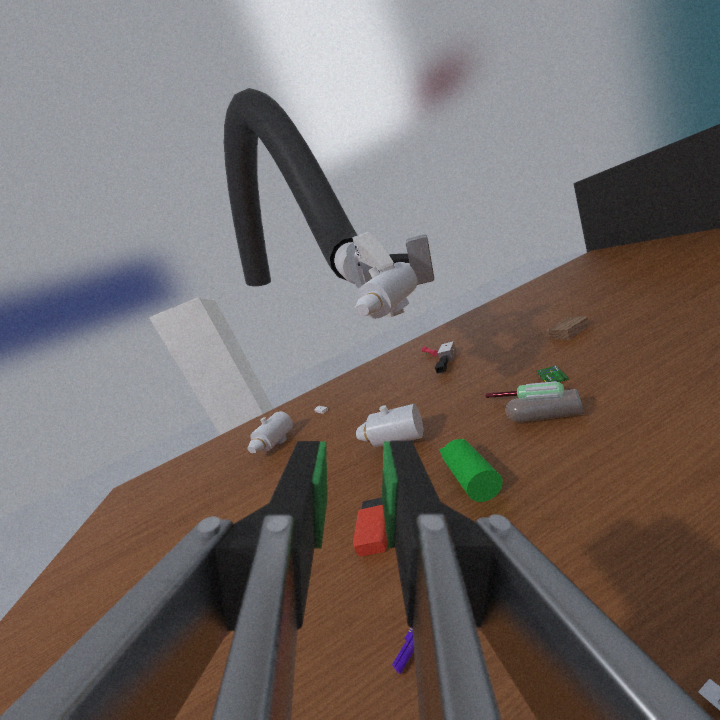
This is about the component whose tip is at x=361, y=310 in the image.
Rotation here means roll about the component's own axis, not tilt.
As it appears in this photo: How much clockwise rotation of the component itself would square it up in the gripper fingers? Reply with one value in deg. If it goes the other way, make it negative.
19

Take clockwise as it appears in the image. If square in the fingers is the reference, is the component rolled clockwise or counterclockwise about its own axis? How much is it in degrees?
counterclockwise, 19 degrees

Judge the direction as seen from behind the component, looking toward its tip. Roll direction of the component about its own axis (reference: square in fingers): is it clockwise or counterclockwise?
clockwise

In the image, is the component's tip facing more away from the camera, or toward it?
toward

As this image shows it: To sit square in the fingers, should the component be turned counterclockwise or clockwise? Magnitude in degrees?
clockwise, 19 degrees
